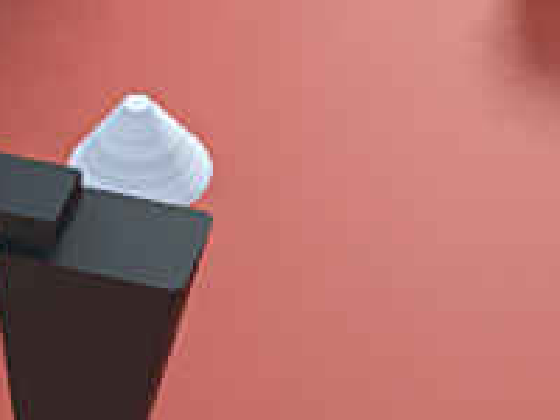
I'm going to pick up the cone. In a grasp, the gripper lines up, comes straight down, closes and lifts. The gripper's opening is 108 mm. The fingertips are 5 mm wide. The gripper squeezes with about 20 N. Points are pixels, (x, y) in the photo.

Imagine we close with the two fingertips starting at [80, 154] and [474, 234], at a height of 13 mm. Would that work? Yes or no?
No
